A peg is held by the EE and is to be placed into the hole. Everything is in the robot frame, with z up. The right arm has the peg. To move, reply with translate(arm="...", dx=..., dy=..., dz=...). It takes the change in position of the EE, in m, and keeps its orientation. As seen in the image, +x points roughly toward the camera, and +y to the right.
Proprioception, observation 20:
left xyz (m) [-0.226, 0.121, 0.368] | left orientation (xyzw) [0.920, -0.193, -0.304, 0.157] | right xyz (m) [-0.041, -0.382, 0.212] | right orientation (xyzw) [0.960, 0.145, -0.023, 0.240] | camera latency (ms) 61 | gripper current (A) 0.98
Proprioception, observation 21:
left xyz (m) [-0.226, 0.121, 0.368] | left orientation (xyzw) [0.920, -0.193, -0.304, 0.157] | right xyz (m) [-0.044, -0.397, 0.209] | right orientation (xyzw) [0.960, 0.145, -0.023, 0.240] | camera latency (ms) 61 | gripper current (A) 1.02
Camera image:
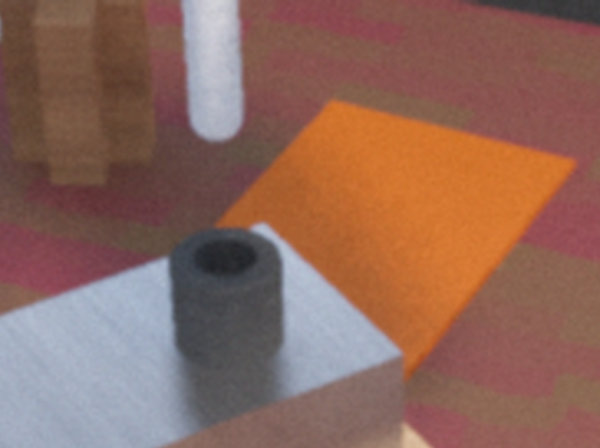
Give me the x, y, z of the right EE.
[-0.044, -0.397, 0.209]
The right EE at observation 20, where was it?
[-0.041, -0.382, 0.212]
